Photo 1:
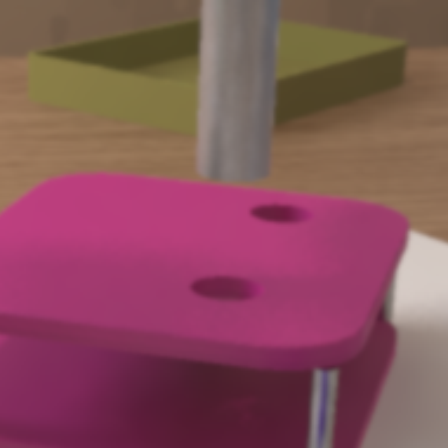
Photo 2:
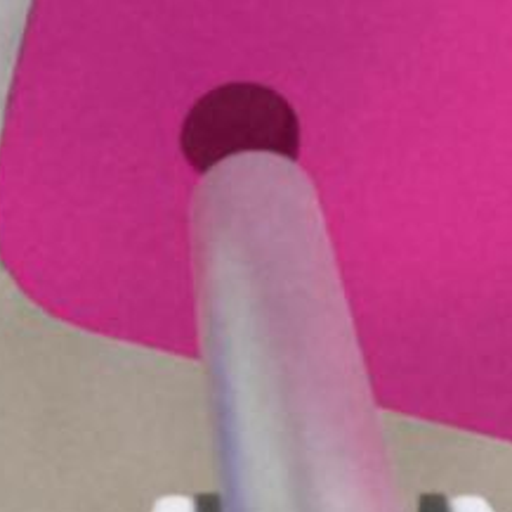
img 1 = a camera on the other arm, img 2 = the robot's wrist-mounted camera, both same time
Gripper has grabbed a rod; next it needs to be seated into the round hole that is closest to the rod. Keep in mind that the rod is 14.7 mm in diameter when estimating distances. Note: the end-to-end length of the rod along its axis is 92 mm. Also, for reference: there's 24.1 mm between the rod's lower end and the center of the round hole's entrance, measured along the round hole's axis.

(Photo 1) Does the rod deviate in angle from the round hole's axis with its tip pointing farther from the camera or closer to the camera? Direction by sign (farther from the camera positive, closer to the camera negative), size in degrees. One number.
0
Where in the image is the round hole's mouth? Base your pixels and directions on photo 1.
x=226, y=288
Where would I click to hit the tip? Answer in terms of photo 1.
x=233, y=171
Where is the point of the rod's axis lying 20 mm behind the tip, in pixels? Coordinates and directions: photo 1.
x=238, y=67
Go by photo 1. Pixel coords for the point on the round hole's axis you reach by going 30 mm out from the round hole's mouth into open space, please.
x=234, y=142
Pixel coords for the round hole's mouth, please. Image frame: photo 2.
x=240, y=141
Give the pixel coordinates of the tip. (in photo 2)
x=253, y=214
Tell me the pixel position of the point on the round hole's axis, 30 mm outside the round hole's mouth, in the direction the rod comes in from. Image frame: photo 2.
x=256, y=233
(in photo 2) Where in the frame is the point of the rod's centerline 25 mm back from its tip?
x=270, y=307
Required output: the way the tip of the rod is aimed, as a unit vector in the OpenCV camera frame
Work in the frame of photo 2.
[0.00, -0.52, 0.86]
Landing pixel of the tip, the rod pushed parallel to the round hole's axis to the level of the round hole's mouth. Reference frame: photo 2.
x=240, y=142
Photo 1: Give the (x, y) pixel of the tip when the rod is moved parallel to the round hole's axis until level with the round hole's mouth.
x=227, y=288
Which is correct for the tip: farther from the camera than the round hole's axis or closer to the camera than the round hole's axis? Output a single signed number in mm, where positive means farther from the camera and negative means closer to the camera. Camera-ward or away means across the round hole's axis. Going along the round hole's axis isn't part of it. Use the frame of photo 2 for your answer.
+0.1
